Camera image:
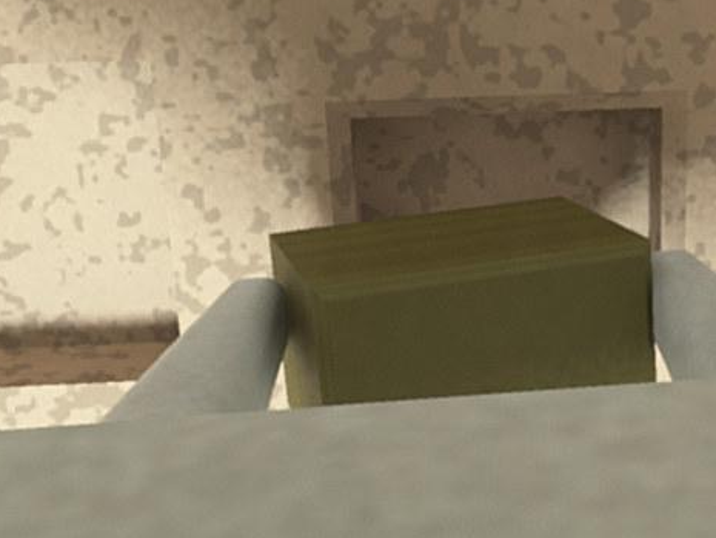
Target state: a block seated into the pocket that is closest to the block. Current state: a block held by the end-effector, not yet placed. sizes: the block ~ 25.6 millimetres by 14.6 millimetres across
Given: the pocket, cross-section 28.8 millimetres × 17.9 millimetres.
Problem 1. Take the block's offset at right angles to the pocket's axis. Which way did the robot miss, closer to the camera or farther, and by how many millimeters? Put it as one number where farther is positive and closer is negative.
+3.9 mm
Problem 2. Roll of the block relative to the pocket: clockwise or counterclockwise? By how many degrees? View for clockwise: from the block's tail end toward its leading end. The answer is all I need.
Counterclockwise, 2°
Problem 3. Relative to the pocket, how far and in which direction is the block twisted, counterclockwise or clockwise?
It's twisted 2° counterclockwise.
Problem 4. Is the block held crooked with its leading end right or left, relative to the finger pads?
Left
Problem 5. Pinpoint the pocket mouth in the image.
(511, 212)
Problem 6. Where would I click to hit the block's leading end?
(424, 294)
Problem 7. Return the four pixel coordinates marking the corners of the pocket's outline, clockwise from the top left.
(348, 122), (665, 111), (664, 295), (360, 309)
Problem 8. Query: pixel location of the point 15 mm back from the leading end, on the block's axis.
(472, 339)
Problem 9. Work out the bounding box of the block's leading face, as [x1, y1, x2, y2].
[279, 205, 557, 386]
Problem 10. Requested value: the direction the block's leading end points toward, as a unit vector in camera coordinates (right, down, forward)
[-0.33, -0.21, 0.92]
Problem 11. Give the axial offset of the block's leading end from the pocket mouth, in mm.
9.8 mm
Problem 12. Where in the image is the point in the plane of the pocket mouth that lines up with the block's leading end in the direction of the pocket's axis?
(424, 259)
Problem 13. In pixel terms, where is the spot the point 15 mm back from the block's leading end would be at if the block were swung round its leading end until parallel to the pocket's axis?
(423, 361)
